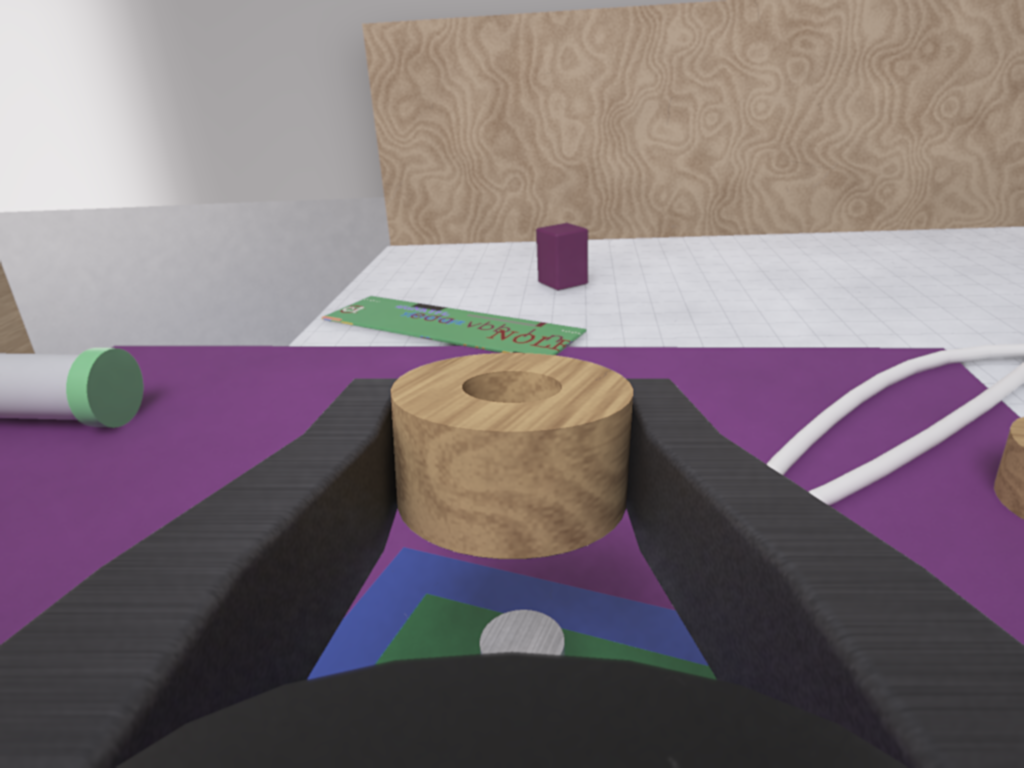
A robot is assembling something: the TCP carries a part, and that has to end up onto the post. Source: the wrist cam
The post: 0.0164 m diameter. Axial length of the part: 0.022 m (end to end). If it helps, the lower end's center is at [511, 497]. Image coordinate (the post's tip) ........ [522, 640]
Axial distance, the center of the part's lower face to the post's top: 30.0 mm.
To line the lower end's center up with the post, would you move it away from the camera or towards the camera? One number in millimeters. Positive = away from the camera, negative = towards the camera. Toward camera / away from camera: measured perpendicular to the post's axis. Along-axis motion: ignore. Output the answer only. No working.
-5.0

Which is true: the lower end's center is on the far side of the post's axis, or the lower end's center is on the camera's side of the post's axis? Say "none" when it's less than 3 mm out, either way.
far side

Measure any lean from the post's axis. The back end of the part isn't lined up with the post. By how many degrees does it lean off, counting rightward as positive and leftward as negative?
+3.2°

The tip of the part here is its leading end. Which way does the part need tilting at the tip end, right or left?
Right

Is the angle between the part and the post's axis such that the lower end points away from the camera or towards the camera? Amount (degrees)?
towards, 6.6°

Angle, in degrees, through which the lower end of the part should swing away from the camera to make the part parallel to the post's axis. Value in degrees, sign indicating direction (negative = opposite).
6.6
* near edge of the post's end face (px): [524, 674]
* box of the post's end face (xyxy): [480, 610, 564, 674]
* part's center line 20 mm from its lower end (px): [511, 394]
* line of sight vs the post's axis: 44.6°
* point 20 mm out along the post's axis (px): [517, 558]
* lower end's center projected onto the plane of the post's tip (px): [519, 621]
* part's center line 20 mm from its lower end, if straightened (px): [505, 399]
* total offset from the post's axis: 5.1 mm
